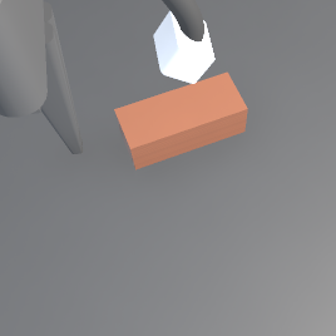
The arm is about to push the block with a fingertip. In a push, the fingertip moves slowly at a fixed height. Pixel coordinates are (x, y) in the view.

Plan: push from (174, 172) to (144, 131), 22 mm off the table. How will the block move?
It slides, and turns clockwise by about 20° (seen from above).
